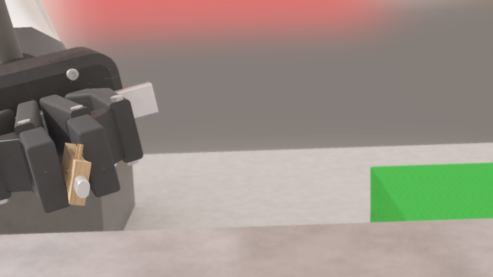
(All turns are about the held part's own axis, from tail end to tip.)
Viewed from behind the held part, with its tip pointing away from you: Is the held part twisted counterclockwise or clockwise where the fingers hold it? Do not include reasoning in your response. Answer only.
Counterclockwise
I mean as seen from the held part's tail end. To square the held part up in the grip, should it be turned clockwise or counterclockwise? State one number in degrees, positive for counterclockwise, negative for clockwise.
-23
